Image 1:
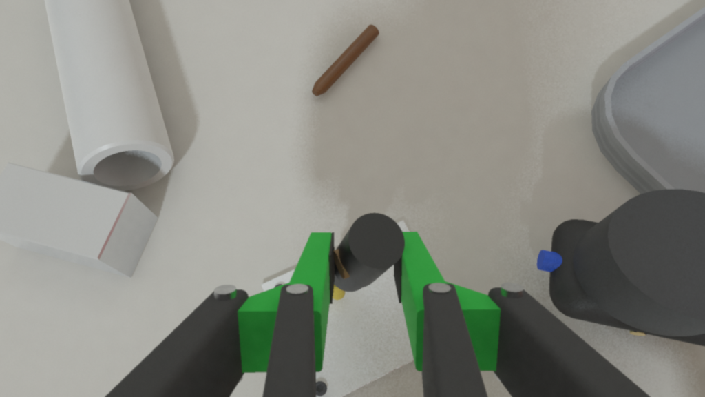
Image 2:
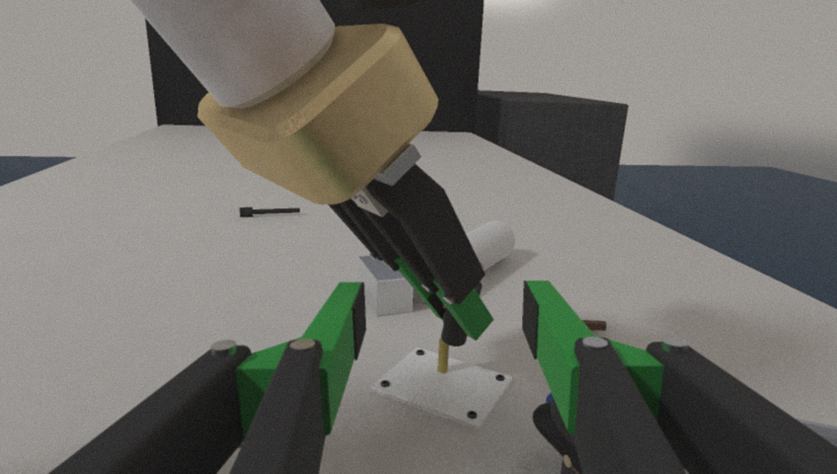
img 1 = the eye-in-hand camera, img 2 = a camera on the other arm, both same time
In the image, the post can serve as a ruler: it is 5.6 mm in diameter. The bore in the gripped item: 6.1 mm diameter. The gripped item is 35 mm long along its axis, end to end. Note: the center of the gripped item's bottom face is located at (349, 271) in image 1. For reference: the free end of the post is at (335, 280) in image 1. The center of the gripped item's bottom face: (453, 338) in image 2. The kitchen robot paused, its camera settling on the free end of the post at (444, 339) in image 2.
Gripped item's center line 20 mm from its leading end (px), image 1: (363, 255)
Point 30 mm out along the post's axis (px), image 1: (330, 254)
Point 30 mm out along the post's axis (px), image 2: (447, 287)
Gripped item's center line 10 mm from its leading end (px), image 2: (457, 323)
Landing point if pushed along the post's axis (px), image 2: (453, 341)
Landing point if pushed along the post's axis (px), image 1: (349, 272)
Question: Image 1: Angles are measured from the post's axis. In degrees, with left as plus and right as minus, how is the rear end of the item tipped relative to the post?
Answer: -12.9°
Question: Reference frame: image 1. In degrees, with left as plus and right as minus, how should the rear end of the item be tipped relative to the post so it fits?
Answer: +12.9°
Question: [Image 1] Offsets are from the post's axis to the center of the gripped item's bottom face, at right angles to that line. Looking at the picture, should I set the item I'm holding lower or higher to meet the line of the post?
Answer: lower
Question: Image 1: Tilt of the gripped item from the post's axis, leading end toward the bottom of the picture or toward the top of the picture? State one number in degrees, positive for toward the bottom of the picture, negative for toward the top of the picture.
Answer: -0.8
